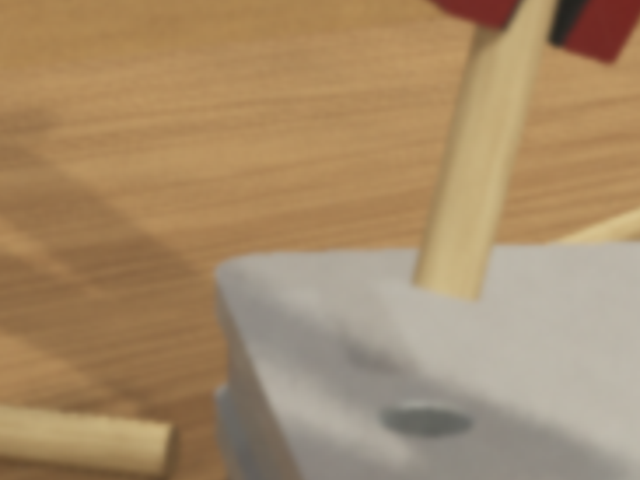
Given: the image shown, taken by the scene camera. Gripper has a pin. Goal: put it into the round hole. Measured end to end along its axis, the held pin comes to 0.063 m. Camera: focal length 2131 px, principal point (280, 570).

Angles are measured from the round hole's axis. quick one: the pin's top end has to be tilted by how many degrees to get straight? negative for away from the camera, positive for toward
+13°

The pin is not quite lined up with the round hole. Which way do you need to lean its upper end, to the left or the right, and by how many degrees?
To the left, 12°

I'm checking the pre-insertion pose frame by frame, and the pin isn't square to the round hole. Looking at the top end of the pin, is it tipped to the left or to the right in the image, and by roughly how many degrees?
To the right, about 12°

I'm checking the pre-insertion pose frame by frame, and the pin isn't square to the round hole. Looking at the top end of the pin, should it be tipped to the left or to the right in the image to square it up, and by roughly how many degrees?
To the left, about 12°

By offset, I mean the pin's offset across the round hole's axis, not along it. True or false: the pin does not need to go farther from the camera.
True

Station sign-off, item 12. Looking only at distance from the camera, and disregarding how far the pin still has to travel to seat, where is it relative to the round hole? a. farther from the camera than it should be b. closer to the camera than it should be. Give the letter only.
a

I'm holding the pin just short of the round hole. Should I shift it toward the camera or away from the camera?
I should shift it toward the camera.

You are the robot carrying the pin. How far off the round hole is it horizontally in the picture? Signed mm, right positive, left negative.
+1.3 mm

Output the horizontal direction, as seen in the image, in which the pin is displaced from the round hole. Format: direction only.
right

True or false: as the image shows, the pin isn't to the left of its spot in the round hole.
True
